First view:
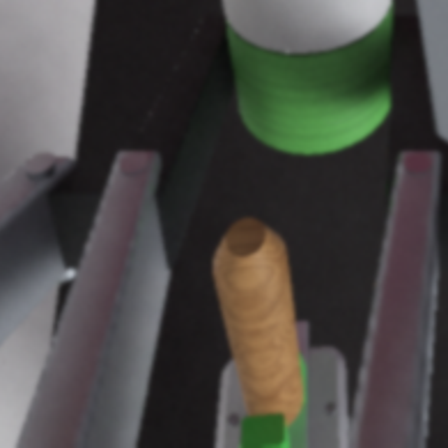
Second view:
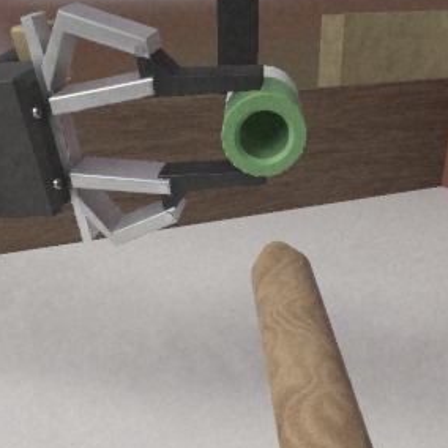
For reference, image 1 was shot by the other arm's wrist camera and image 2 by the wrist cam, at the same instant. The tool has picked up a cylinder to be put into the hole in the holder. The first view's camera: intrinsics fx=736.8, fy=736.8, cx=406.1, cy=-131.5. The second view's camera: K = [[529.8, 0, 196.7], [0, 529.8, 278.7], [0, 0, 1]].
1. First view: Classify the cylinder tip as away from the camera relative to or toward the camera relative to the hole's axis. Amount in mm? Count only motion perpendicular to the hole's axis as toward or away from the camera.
Away, 7.6 mm
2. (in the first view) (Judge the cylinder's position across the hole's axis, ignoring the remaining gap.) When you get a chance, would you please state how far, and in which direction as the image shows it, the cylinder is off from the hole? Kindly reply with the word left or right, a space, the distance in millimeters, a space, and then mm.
left 21.7 mm
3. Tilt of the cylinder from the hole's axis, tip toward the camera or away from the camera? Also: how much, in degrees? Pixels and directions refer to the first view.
Toward, 6°
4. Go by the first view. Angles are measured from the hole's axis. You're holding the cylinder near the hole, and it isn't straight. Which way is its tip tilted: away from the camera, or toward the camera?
toward
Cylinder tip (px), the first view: (245, 237)
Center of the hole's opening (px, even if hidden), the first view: (316, 92)
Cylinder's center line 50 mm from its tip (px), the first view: (261, 324)
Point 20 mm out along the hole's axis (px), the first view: (321, 151)
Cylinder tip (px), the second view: (276, 254)
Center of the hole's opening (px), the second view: (264, 136)
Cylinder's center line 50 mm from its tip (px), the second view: (300, 351)
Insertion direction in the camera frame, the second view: [0.09, -0.56, 0.82]
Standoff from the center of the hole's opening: 56.4 mm
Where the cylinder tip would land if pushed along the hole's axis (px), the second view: (271, 187)
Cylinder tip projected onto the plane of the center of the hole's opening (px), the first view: (220, 86)
